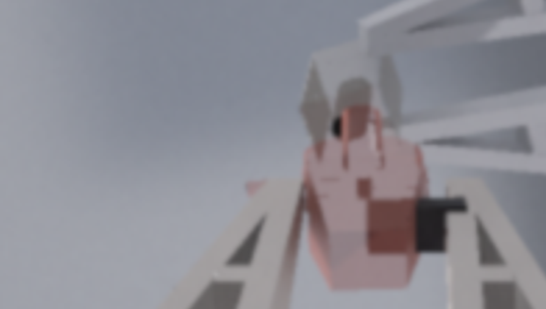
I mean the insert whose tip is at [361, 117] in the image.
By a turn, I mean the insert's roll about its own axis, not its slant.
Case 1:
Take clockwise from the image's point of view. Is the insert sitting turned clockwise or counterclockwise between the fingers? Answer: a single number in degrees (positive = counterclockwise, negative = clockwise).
0
